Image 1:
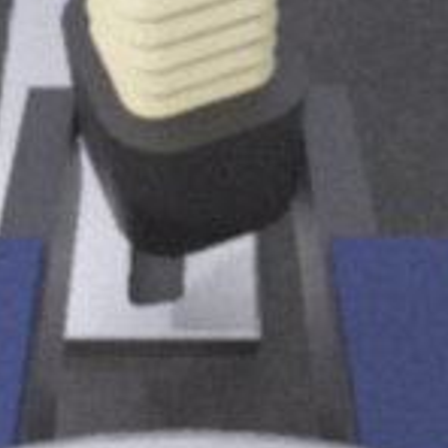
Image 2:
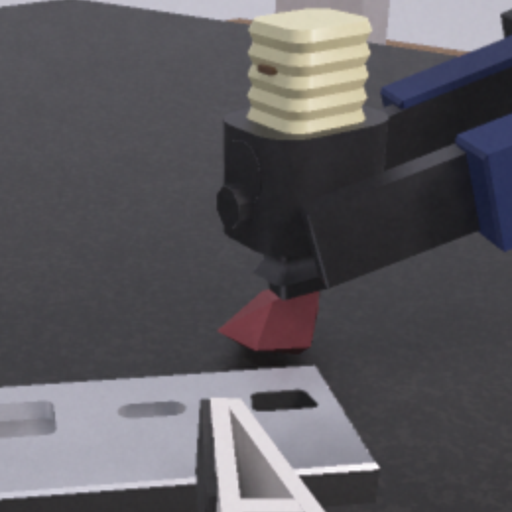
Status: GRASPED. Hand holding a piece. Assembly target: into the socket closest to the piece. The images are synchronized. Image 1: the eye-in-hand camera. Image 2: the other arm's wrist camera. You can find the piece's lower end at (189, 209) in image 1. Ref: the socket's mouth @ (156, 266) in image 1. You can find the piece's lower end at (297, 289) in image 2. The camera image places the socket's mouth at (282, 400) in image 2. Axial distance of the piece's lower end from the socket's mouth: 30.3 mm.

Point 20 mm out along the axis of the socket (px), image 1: (154, 218)
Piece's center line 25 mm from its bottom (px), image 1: (185, 127)
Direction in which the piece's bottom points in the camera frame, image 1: [0.03, 0.57, 0.82]
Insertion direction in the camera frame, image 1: [0.00, 0.55, 0.83]
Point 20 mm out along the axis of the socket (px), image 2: (286, 334)
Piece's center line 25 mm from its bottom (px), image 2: (301, 199)
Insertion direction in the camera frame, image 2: [0.02, 0.85, 0.52]
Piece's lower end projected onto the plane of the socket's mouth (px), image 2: (290, 388)
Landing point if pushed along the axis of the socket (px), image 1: (189, 284)

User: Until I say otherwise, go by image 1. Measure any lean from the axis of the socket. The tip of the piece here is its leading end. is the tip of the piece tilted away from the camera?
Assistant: no

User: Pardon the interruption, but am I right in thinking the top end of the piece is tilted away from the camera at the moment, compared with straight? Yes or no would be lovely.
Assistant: Yes

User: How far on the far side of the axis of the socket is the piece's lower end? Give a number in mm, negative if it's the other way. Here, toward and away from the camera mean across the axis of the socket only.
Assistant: -4

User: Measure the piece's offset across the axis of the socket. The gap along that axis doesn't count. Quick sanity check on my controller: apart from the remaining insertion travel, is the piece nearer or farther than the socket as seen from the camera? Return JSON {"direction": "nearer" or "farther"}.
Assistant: {"direction": "nearer"}

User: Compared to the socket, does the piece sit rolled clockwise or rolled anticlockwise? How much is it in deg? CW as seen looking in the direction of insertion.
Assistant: Anticlockwise, 21.7°

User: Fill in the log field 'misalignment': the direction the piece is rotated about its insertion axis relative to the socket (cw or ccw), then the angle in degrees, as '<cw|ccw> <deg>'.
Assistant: ccw 21.7

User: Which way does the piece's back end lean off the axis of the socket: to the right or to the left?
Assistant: Left

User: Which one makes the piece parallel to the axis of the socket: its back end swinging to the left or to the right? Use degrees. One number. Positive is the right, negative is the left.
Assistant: +1.6

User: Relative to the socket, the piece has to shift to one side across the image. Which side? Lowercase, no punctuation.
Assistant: left

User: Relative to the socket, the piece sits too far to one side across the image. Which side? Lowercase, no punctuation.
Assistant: right
